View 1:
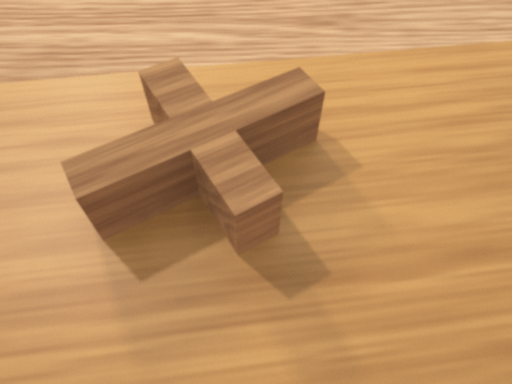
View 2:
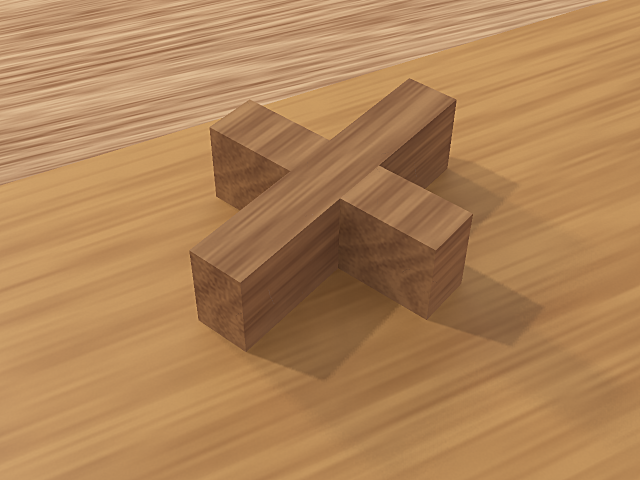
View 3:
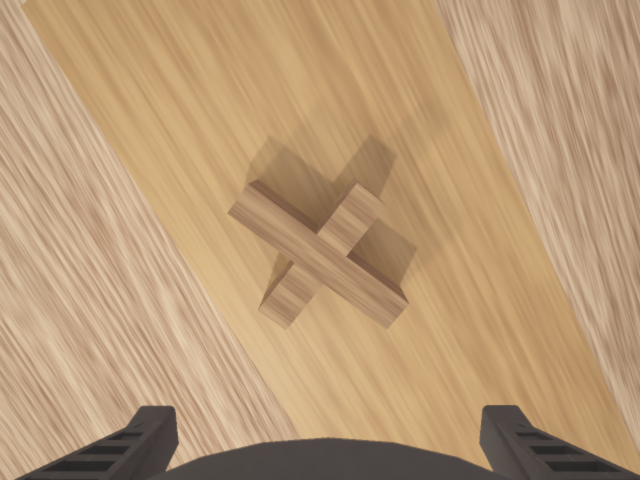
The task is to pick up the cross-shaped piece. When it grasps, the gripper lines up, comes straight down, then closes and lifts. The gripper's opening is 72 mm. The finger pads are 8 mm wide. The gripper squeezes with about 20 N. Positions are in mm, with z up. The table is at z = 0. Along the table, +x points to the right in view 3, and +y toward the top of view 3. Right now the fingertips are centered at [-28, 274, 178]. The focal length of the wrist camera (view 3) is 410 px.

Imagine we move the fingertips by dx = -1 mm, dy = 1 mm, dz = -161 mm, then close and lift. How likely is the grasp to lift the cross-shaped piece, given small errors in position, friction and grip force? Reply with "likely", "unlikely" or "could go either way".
likely

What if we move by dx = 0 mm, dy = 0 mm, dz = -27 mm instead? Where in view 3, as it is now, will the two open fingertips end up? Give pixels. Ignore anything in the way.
[208, 366] and [447, 365]

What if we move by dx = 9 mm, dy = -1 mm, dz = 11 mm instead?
[201, 463] and [540, 463]

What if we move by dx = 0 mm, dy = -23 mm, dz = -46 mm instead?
[227, 395] and [427, 395]

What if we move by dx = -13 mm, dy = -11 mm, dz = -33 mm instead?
[177, 386] and [399, 386]

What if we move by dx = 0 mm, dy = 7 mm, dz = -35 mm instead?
[213, 332] and [440, 331]

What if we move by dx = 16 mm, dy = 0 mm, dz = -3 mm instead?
[247, 416] and [540, 416]
